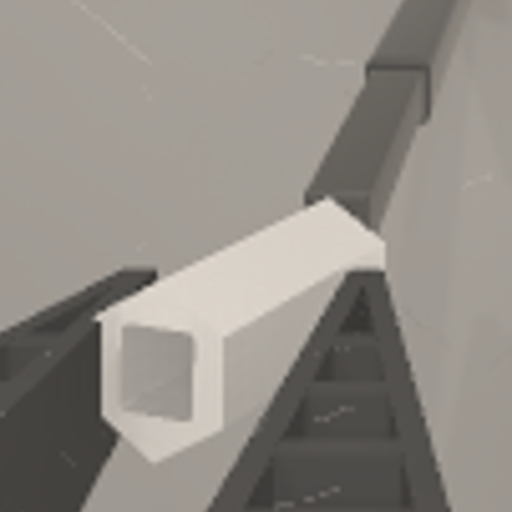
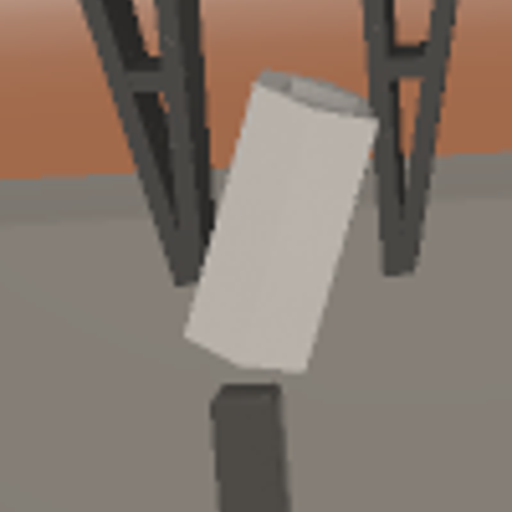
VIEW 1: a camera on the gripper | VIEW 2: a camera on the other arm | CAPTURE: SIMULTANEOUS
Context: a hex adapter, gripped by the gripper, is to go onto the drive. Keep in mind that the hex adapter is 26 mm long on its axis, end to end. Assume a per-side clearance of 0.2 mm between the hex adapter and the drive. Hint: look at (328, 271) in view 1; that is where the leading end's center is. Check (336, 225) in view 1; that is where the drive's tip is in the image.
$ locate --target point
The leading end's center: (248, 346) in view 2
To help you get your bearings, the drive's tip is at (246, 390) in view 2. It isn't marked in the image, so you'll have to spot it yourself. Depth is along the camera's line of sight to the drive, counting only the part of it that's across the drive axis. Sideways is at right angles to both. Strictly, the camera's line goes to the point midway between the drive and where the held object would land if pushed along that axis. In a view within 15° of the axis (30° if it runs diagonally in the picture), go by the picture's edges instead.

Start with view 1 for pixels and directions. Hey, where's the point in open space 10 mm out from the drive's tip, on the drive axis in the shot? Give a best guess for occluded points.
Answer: (317, 267)

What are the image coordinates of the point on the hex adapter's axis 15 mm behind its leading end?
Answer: (236, 325)

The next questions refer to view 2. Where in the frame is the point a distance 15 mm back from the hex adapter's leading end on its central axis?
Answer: (289, 203)

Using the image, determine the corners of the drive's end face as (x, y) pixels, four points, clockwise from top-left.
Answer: (222, 384), (276, 382), (270, 395), (214, 397)

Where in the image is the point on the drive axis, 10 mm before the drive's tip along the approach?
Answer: (237, 288)

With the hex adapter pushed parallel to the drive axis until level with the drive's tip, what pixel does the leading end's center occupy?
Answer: (251, 382)

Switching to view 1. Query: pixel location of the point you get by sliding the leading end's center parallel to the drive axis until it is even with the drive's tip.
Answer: (334, 256)

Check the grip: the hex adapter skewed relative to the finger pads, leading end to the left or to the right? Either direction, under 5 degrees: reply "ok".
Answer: right

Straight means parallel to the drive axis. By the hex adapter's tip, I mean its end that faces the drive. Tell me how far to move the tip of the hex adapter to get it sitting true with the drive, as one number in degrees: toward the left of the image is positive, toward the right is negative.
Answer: 20°

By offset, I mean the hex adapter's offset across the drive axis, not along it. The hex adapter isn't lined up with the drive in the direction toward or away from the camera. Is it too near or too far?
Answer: Too far

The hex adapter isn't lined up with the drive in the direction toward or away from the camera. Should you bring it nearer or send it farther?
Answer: Nearer

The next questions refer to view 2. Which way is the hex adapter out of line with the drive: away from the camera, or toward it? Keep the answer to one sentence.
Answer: It is out of line away from the camera.
